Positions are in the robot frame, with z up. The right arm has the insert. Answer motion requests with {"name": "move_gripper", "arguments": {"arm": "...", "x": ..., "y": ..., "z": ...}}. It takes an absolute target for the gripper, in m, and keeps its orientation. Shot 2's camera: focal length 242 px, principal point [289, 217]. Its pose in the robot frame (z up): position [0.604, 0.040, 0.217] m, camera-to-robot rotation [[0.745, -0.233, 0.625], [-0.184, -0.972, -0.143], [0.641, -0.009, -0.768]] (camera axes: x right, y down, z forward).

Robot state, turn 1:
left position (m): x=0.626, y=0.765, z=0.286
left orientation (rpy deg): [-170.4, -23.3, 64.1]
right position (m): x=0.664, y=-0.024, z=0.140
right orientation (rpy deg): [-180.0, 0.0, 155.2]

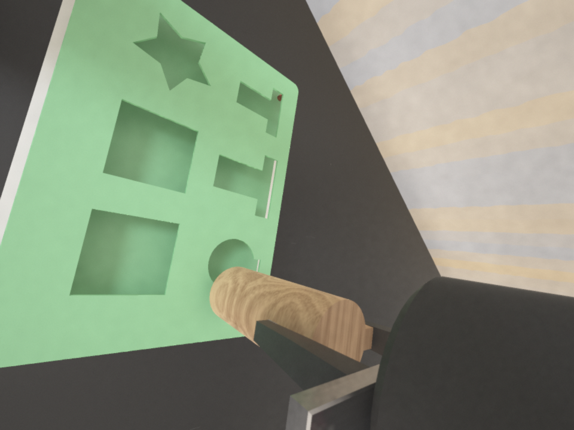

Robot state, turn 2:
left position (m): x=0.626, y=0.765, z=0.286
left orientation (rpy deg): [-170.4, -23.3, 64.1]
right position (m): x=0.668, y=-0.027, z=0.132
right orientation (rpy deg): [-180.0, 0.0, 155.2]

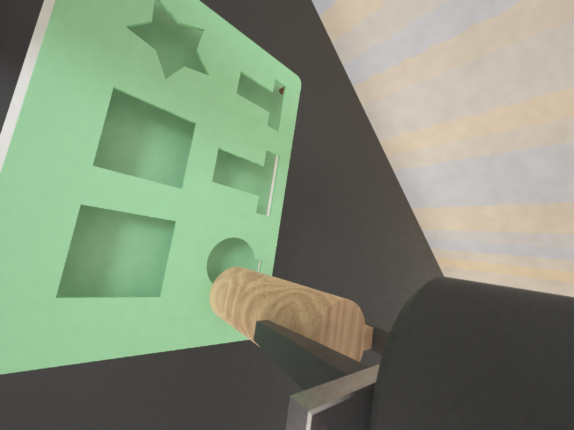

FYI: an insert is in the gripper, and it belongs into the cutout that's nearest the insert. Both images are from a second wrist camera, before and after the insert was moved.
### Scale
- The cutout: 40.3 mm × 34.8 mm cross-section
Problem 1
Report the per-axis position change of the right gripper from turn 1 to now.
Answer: x=0.004, y=-0.003, z=-0.008
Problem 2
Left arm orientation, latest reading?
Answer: [-170.4, -23.3, 64.1]
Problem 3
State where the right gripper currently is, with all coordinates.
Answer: x=0.668, y=-0.027, z=0.132
